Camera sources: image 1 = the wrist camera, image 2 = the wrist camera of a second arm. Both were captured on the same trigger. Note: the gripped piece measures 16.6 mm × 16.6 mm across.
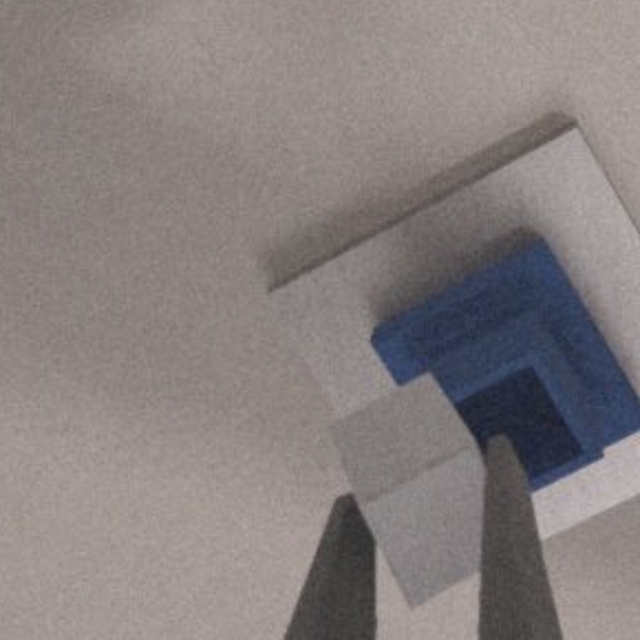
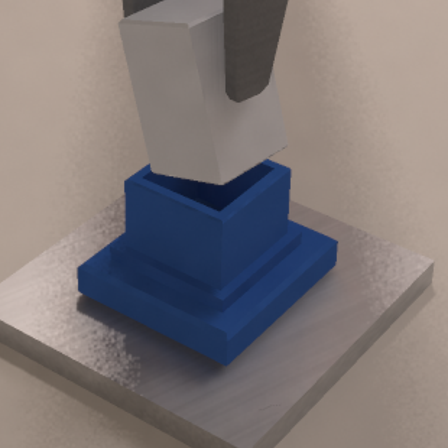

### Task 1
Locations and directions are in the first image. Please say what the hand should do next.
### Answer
Tilt the gripped piece's back end 16° left and 8° away from the camera, pivoting on its tip. Roll it 7° counterclockwise, as seen from its back end. Shift the gripped piece 16.4 mm right and 3.9 mm away from the camera. Then slide it straight in.
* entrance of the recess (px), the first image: (509, 433)
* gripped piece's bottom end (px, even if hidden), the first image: (401, 444)
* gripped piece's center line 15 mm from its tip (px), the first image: (422, 486)
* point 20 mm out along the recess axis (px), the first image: (509, 502)
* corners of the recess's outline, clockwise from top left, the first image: (433, 413), (530, 364), (585, 453), (489, 501)
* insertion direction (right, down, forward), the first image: [0.05, -0.23, 0.97]
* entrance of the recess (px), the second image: (208, 173)
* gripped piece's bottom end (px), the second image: (220, 161)
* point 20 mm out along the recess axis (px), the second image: (211, 78)
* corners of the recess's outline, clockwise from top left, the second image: (141, 177), (198, 137), (274, 168), (219, 211)
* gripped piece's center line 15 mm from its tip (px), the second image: (202, 78)
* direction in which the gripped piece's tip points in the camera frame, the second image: [0.20, 0.94, 0.28]
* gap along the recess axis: 13.6 mm
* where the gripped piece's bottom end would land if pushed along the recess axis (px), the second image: (218, 226)
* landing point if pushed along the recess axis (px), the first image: (408, 401)
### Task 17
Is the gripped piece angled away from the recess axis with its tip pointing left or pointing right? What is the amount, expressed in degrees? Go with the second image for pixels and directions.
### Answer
13° right
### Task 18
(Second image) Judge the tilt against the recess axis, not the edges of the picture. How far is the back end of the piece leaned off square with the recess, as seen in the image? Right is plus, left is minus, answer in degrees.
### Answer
-13°
